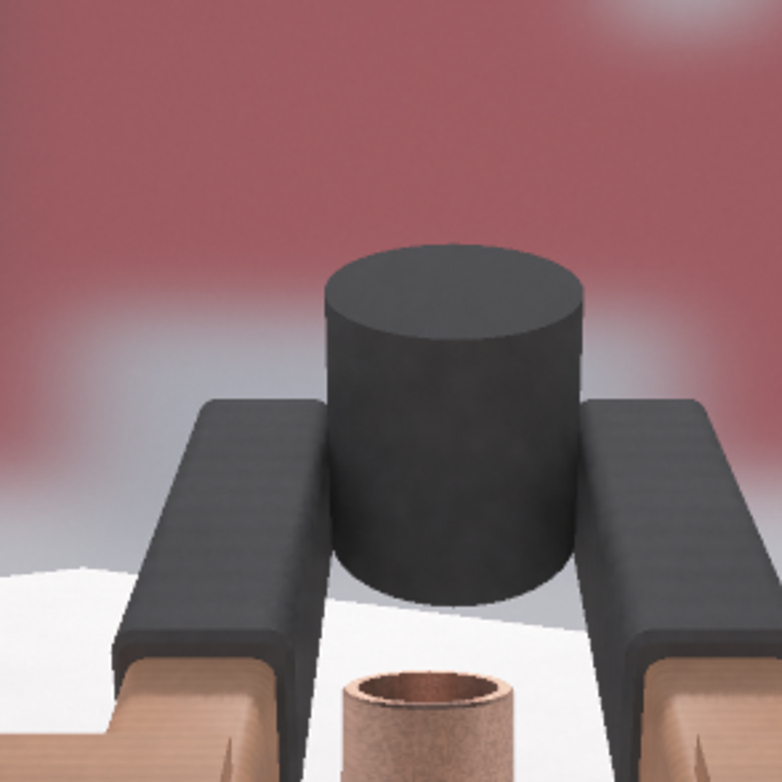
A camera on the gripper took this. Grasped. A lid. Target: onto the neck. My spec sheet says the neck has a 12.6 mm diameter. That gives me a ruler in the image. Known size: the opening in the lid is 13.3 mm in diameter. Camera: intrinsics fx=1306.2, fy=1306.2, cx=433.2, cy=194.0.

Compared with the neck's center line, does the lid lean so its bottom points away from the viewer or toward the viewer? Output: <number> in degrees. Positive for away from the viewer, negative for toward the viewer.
26
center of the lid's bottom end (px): (452, 536)
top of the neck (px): (428, 686)
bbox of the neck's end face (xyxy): [342, 669, 514, 706]
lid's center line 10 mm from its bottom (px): (453, 414)
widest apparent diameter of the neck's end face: 172 px
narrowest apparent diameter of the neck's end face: 37 px
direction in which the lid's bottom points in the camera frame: [0.00, 0.95, 0.30]
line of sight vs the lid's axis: 58°
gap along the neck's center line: 10.6 mm
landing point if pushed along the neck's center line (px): (453, 686)
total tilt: 26°
